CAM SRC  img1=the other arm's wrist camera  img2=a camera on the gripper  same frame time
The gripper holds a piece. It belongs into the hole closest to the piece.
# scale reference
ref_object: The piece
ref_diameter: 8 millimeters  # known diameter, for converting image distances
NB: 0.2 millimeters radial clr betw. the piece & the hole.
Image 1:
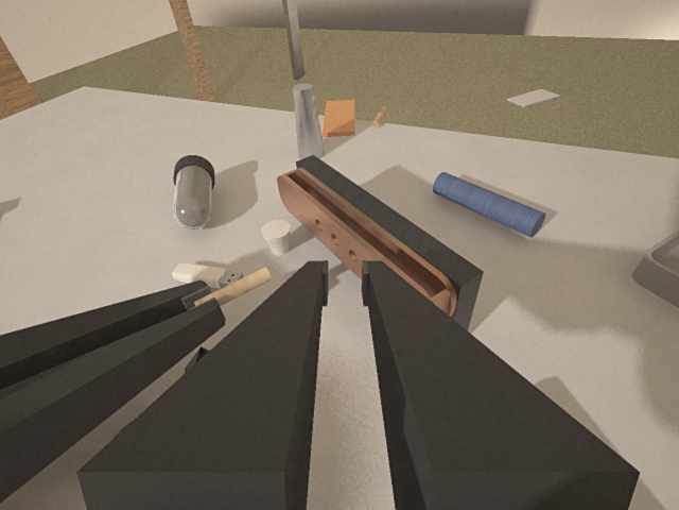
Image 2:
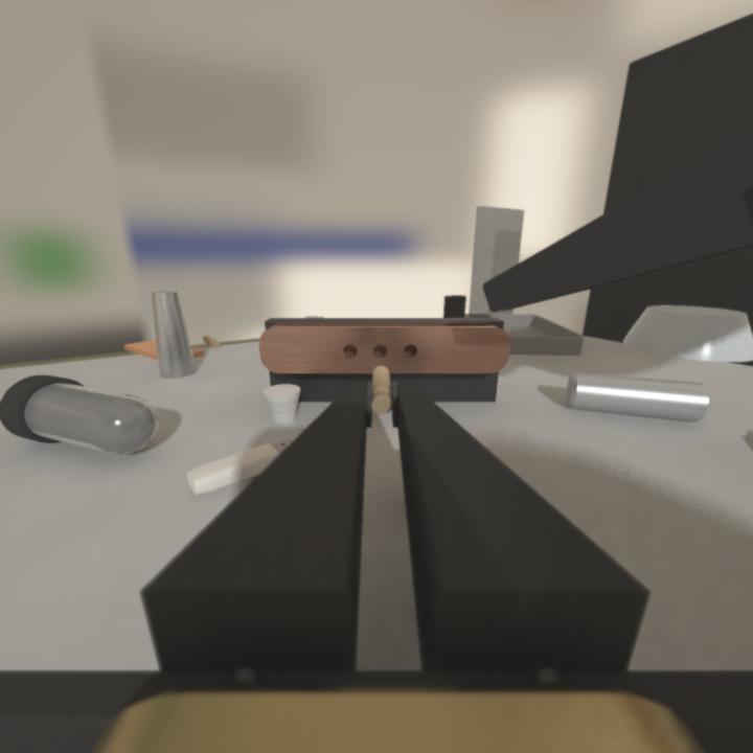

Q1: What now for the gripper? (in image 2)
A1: It's lined up and straight, so guide it straight in.
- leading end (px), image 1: [268, 273]
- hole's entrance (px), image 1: [335, 240]
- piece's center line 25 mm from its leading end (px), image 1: [225, 294]
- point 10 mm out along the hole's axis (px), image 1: [321, 247]
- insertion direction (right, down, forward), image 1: [0.82, -0.43, 0.38]
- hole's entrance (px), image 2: [380, 351]
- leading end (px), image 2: [381, 373]
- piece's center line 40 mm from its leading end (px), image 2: [382, 404]
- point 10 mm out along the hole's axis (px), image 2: [380, 355]
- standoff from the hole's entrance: 0.0447 m
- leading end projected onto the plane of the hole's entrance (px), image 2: [380, 351]
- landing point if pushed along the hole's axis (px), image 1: [335, 240]
